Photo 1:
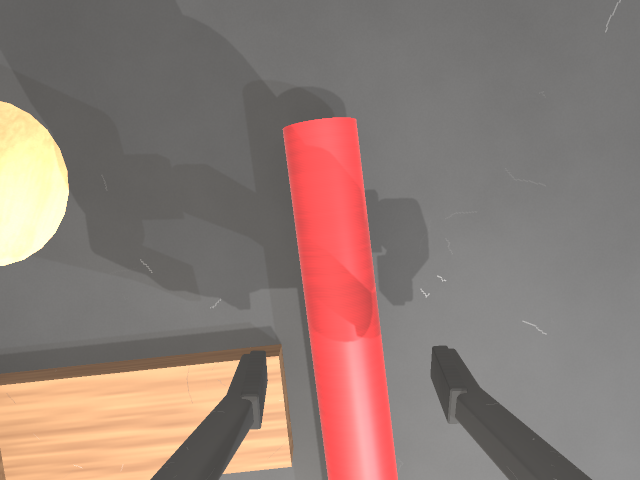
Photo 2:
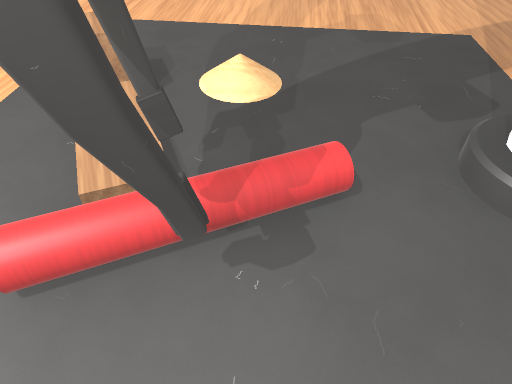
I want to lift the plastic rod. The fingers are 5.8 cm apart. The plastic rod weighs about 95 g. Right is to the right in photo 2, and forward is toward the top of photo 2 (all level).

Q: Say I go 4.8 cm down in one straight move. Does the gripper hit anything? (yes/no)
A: yes
